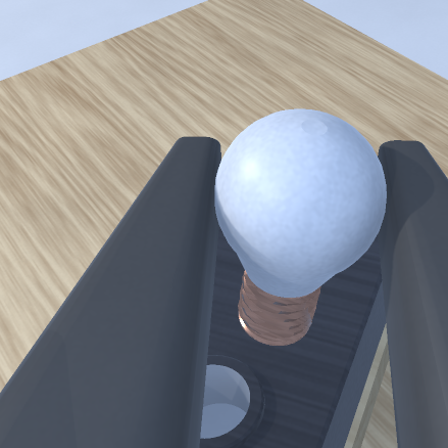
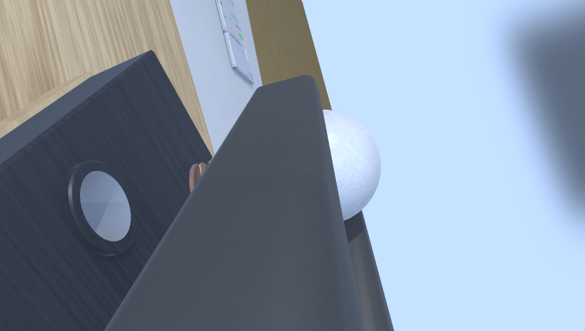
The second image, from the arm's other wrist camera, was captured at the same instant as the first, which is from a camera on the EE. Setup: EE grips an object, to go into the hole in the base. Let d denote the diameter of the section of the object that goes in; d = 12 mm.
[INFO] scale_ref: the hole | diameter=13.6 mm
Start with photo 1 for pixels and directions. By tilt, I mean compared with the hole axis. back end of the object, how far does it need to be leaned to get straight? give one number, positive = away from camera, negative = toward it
+2.1°

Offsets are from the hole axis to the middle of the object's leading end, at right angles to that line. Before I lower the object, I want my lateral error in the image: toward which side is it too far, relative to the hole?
The right.

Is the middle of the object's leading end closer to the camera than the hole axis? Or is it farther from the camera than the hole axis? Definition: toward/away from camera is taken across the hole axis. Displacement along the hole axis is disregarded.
Farther

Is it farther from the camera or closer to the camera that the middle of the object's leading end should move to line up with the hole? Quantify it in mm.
5 mm closer

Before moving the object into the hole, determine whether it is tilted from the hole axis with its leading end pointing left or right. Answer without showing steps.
Left

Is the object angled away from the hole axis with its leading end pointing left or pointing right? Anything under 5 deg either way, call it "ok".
Left
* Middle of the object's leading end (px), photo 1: [274, 316]
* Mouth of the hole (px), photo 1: [208, 400]
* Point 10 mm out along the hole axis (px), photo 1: [200, 364]
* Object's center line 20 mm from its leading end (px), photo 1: [293, 227]
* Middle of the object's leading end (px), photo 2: [198, 191]
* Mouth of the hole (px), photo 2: [107, 205]
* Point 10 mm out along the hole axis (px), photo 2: [152, 188]
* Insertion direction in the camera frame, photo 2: [-0.92, 0.32, 0.24]
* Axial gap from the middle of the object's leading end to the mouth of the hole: 12 mm
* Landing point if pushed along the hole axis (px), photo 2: [149, 209]
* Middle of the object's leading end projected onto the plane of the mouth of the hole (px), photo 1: [279, 361]

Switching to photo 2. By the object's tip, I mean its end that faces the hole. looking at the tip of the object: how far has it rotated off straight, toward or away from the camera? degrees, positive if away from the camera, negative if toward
-7.7°
